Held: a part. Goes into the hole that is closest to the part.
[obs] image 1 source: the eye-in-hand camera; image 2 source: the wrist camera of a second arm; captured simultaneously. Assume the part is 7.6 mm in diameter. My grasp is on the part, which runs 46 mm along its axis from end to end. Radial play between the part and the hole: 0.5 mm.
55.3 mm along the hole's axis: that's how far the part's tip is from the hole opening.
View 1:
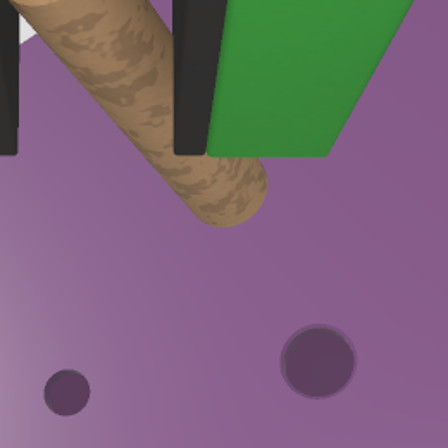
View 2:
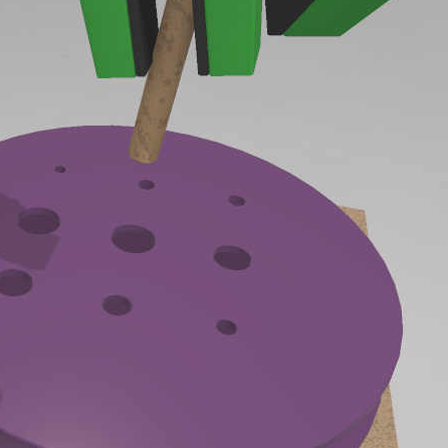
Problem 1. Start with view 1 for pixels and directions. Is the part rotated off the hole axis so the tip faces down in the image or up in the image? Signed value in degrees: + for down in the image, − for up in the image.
+2
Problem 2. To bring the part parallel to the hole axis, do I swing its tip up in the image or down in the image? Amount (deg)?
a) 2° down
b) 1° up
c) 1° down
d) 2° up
d
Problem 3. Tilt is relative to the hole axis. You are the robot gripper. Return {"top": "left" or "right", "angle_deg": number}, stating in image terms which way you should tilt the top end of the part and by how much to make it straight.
{"top": "right", "angle_deg": 6}
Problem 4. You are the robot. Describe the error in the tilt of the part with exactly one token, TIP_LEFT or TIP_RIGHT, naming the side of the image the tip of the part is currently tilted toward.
TIP_RIGHT
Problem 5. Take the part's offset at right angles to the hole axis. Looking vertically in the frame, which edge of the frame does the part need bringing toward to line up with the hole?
The bottom edge
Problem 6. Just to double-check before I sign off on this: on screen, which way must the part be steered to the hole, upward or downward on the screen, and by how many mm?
Downward, 3.6 mm
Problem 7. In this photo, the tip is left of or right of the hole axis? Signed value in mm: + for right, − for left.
-2.2
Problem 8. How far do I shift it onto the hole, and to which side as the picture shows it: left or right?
2.2 mm to the right
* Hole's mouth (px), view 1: (318, 361)
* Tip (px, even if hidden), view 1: (228, 190)
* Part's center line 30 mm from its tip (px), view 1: (121, 52)
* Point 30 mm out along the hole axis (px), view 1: (288, 298)
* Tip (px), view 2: (142, 155)
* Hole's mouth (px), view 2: (116, 304)
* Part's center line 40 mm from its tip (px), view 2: (180, 14)
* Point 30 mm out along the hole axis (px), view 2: (127, 224)
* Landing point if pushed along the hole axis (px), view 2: (121, 314)
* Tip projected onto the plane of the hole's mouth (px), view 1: (299, 333)
